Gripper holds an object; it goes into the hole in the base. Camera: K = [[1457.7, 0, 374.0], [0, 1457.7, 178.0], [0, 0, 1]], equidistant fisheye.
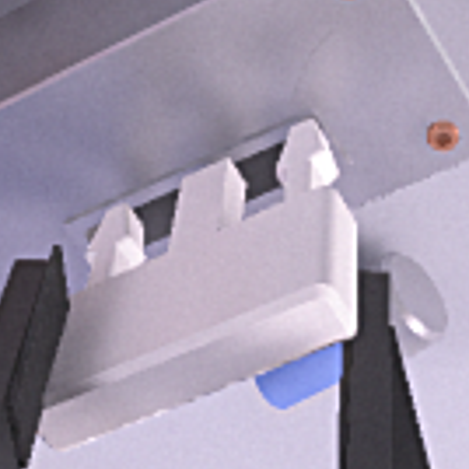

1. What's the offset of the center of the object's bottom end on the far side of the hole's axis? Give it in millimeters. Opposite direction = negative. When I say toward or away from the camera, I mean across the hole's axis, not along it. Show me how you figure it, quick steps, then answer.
Leading end at (214, 179), hole at (202, 199)
Gap along the axis ≈ 2.9 mm
Pushed straight in, it lands at (217, 166)
Its miss has a component of 35.4 px nearer to the camera
Scale that way ≈ 6.35 px/mm
Offset = 35.4 / 6.35 = 5.6 mm
=> -5.6
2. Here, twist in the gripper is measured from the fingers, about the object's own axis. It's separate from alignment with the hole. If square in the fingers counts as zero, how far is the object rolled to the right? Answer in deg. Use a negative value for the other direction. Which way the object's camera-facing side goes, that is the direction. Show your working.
Across its leading end, its midline runs from (113, 225) to (321, 131)
Square in the fingers, that would run from (96, 177) to (334, 181)
So it's rolled about 28° to the left
=> -28
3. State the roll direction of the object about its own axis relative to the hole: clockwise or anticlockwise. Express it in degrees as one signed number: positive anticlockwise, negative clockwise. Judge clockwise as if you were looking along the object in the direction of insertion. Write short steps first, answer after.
Across its leading end, its midline runs from (113, 225) to (321, 131)
Matched to the hole, that would run from (115, 228) to (319, 128)
So it's rolled about 2° clockwise
=> -2
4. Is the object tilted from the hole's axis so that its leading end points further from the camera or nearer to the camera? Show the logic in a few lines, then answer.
If it were straight, the object would be seen about 36° from end-on
It's seen about 31° from end-on
Its tail end leans 36 - 31 = 5° nearer to the camera, so its leading end points further from the camera
=> further
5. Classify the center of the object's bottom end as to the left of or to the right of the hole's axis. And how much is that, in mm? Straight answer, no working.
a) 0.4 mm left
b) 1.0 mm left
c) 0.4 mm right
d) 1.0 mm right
d
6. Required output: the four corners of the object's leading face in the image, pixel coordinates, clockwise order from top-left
(104, 211), (312, 117), (329, 146), (122, 238)
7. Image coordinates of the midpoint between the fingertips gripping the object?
(204, 281)
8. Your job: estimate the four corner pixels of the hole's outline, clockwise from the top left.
(81, 231), (308, 129), (332, 164), (106, 263)
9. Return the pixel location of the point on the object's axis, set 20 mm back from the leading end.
(199, 270)
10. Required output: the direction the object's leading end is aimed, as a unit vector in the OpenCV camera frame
[-0.01, -0.51, 0.86]
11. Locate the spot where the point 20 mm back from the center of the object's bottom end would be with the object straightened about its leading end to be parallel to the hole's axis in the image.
(195, 282)
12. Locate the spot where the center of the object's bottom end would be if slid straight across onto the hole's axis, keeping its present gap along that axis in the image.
(200, 212)
